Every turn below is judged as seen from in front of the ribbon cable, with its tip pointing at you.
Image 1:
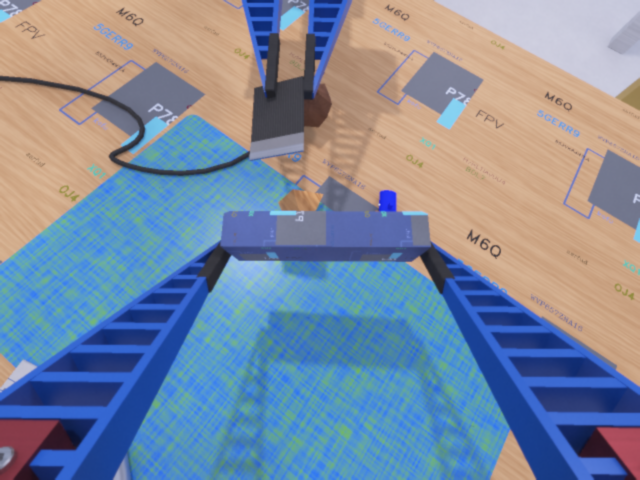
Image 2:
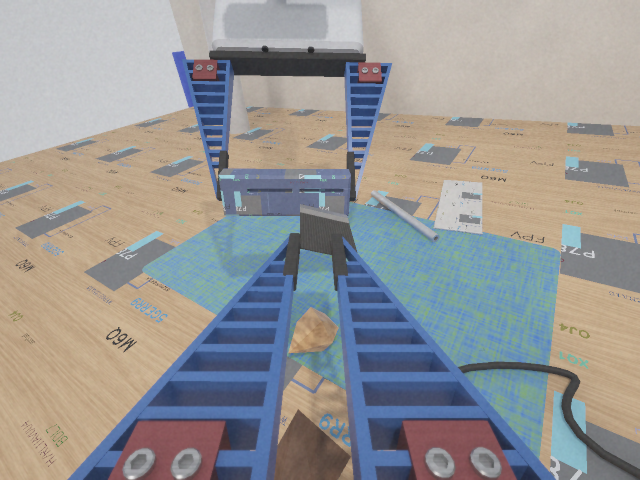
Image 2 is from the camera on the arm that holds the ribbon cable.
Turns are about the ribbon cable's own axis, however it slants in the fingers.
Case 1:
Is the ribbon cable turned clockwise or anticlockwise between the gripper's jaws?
anticlockwise
